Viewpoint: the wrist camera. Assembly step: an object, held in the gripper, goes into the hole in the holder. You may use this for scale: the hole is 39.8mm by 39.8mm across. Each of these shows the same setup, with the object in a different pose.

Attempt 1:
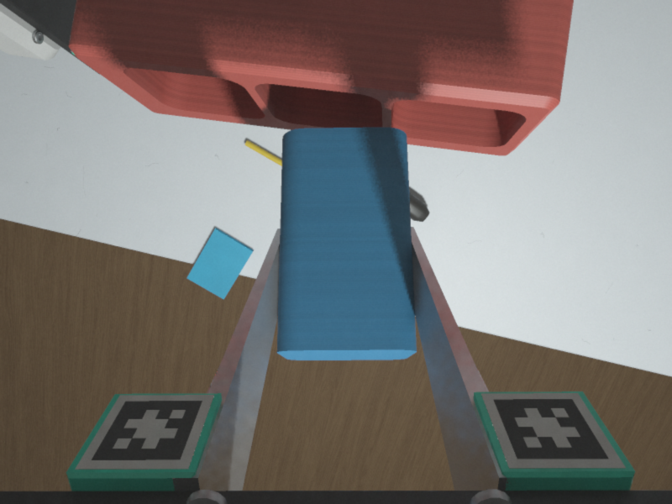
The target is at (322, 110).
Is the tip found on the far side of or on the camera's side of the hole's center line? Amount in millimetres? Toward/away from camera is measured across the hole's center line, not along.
Far side, 2 mm
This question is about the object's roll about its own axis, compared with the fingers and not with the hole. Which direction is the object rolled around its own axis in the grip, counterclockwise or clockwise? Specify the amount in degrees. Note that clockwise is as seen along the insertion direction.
0°
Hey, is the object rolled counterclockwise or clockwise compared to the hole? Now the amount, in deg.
Clockwise, 4°
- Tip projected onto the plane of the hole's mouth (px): (350, 117)
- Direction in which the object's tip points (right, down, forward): [0.00, -0.96, 0.27]

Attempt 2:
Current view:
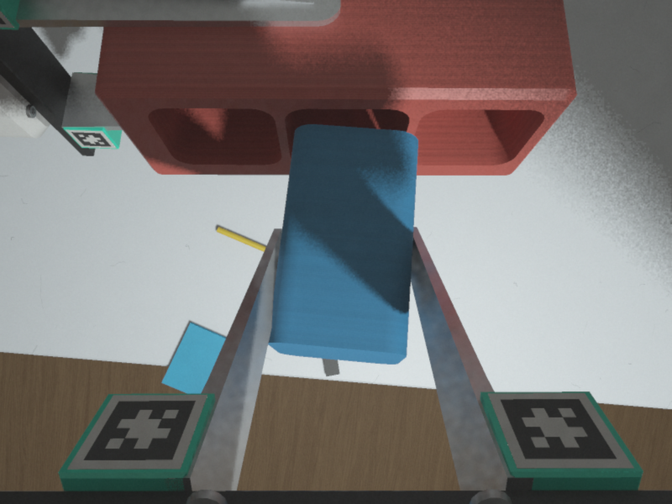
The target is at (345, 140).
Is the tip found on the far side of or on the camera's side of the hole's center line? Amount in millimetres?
Camera's side, 1 mm
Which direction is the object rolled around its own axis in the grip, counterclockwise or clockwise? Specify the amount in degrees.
0°
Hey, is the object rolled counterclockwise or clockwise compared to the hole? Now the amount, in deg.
Counterclockwise, 2°
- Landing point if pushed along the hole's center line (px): (355, 138)
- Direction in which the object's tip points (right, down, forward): [0.09, -0.96, 0.28]

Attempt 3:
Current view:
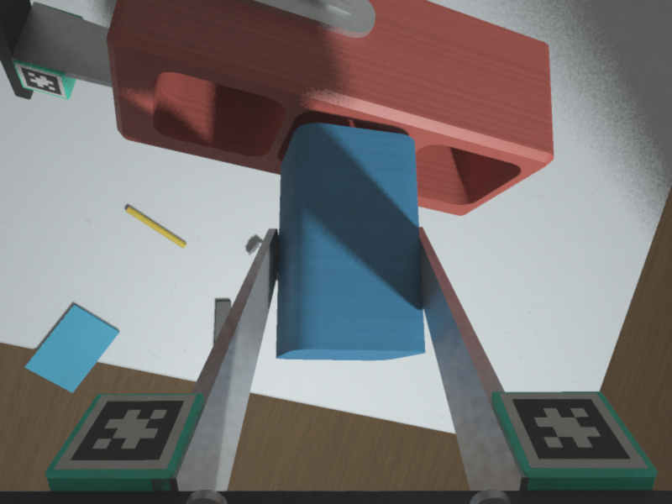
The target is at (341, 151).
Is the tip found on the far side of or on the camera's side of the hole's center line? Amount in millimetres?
Camera's side, 5 mm
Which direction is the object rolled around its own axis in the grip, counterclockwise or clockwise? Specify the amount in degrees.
Clockwise, 17°
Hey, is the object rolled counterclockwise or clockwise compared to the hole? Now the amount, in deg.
Counterclockwise, 3°
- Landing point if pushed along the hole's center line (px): (345, 144)
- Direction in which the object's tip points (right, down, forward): [0.00, -0.96, 0.27]

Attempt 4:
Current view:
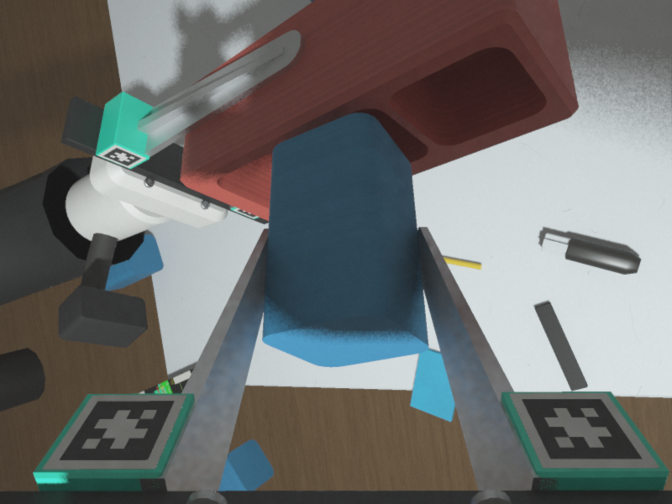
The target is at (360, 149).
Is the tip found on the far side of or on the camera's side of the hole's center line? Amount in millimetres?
Camera's side, 7 mm
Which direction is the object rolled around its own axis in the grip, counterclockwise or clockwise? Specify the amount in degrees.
Counterclockwise, 29°
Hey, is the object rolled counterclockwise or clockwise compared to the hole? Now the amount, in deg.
Clockwise, 9°
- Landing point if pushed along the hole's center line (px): (343, 139)
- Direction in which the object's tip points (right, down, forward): [-0.01, -0.89, 0.46]

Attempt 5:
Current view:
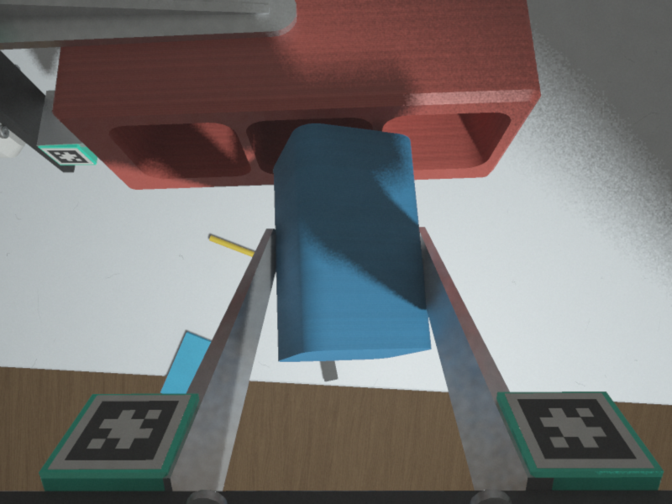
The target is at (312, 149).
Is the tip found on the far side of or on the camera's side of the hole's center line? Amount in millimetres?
0 mm
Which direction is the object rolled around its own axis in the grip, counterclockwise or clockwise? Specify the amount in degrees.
Clockwise, 20°
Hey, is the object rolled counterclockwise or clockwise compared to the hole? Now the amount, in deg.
Clockwise, 20°
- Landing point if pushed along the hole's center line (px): (338, 148)
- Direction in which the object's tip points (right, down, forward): [-0.05, -0.96, 0.27]

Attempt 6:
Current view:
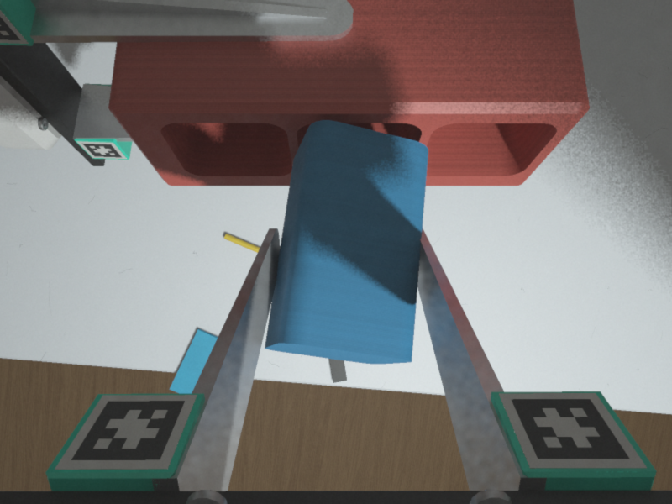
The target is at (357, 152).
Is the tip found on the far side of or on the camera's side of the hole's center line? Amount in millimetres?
Camera's side, 3 mm
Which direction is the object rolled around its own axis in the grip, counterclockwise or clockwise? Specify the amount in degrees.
Clockwise, 16°
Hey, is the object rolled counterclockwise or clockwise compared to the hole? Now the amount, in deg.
Clockwise, 15°
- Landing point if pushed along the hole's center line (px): (357, 148)
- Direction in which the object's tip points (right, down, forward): [0.12, -0.96, 0.26]

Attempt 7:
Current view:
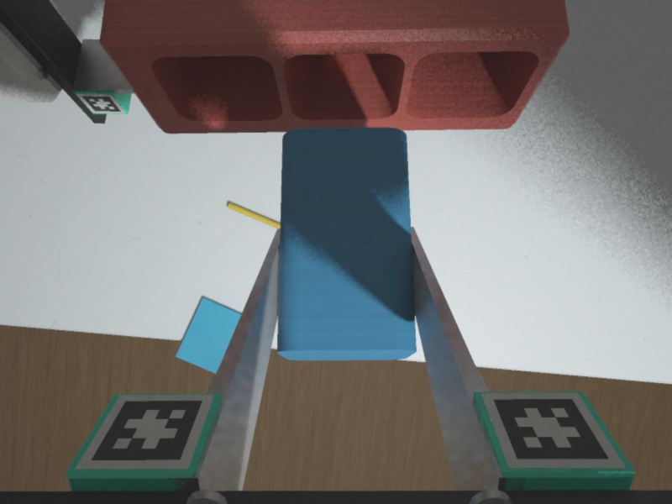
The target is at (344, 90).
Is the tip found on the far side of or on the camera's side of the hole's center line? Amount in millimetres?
0 mm
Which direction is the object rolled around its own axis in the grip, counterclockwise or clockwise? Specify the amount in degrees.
0°
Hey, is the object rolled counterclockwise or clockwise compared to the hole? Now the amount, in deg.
0°
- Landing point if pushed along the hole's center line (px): (344, 90)
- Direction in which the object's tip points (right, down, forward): [0.00, -0.96, 0.27]

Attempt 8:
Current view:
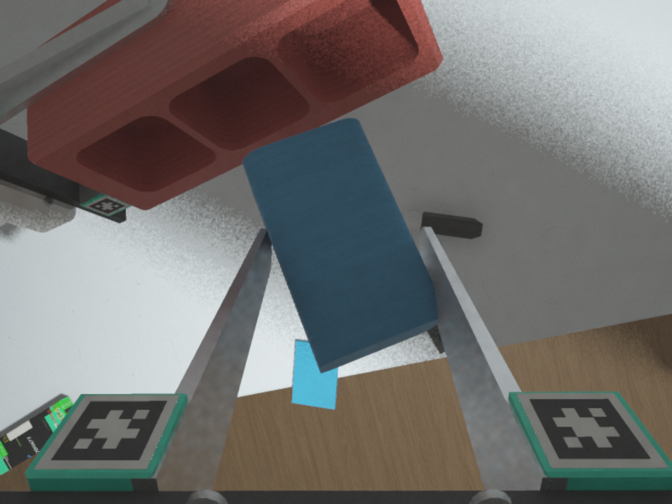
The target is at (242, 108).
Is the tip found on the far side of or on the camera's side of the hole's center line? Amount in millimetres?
Camera's side, 1 mm
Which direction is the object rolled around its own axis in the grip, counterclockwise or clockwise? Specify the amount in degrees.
Clockwise, 3°
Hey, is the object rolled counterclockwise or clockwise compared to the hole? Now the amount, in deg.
Clockwise, 25°
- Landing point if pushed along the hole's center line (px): (288, 98)
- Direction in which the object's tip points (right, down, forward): [-0.37, -0.89, 0.25]
